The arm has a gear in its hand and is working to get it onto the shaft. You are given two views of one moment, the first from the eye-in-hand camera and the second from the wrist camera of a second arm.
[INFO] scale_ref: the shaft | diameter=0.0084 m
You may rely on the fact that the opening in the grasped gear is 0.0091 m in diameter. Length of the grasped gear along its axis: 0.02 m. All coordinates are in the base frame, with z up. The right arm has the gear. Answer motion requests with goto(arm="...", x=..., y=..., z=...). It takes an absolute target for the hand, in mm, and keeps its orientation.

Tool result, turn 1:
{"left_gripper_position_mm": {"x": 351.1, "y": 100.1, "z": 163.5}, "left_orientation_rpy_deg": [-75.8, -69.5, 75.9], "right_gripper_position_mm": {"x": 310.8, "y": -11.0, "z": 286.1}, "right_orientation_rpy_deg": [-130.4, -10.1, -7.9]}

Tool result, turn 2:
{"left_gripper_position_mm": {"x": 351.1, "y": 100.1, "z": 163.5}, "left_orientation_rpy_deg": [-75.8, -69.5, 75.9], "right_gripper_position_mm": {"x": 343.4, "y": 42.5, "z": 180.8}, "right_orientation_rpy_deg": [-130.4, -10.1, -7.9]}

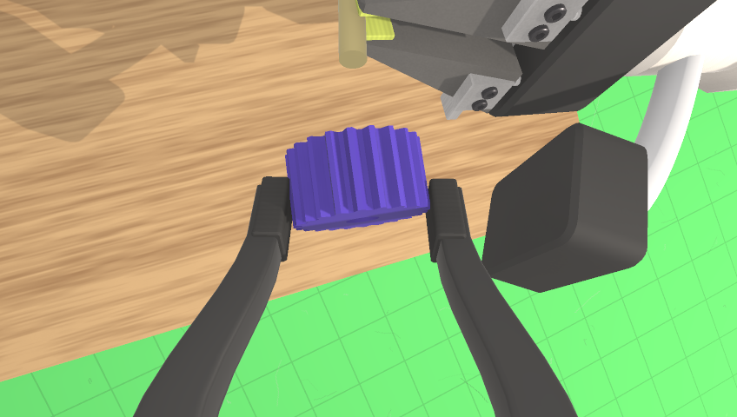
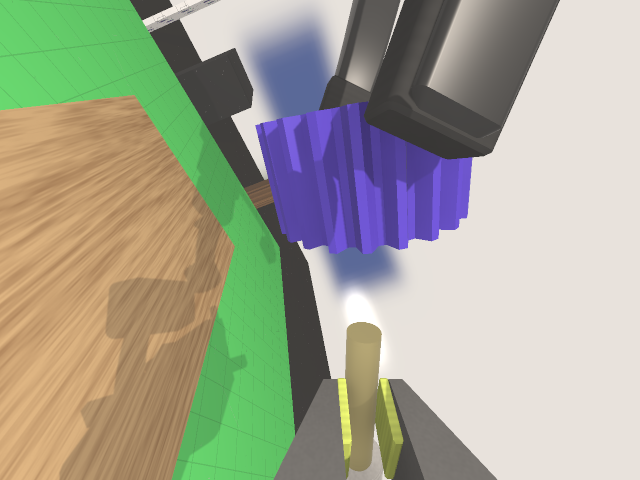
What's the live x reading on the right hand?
343.4 mm

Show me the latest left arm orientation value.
[-75.8, -69.5, 75.9]
